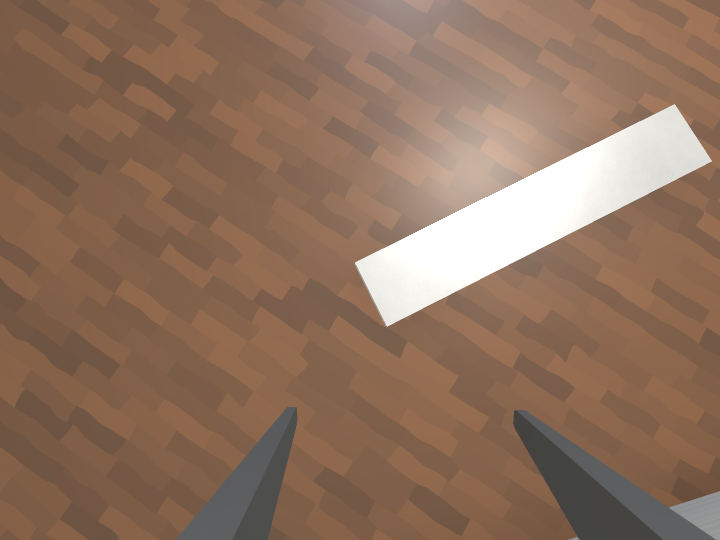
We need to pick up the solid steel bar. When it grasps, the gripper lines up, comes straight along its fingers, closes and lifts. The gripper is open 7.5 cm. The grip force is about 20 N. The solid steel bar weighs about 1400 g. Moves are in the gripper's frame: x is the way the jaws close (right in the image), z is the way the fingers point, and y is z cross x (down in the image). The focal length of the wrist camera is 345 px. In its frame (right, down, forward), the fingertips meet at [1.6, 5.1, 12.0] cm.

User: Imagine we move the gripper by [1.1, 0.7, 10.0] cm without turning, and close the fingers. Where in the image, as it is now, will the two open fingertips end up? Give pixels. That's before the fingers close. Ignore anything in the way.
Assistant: [343, 337] and [461, 338]

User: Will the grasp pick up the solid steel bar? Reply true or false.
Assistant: false
